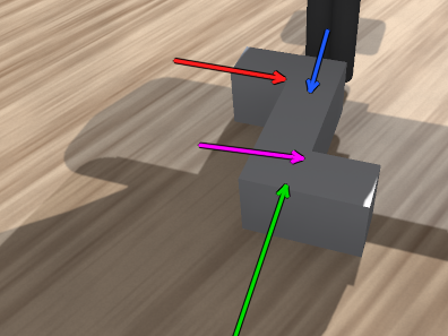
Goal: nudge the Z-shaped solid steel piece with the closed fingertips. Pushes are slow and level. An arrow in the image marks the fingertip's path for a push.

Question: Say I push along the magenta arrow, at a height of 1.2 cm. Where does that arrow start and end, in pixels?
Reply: From (200, 145) to (301, 158)

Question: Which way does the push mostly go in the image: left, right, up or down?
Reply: right

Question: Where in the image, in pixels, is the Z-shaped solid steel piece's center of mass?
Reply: (297, 140)

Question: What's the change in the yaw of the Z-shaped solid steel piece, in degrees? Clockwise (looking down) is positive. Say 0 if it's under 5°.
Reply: -28
